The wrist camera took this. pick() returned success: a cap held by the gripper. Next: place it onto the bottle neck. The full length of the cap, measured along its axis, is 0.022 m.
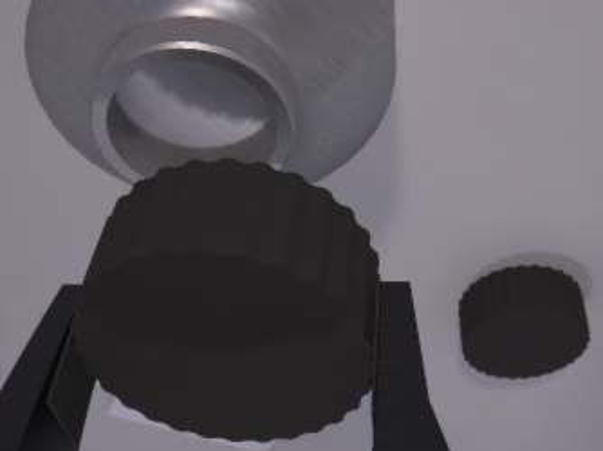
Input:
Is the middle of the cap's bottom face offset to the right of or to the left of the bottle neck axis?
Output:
Right

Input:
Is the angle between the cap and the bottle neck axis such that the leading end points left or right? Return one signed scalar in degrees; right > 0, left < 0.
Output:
4

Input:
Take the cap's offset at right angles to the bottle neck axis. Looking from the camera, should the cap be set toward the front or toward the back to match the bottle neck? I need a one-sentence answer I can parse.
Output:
It should be set toward the front.

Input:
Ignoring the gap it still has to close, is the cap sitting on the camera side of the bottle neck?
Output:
No

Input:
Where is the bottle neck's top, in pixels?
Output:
(190, 131)

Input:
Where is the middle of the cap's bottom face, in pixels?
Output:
(239, 269)

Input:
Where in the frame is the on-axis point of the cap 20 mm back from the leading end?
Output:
(222, 351)

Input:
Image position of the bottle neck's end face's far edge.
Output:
(180, 199)

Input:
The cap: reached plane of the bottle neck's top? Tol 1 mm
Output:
No

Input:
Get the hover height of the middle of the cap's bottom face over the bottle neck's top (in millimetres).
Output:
35.2 mm

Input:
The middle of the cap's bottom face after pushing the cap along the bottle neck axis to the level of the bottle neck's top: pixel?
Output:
(255, 146)

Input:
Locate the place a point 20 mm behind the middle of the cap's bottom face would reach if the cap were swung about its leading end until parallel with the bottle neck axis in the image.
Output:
(228, 357)

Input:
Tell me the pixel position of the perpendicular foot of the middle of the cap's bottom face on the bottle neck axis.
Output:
(163, 254)

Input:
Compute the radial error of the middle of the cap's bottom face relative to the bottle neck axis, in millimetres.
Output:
15.0 mm
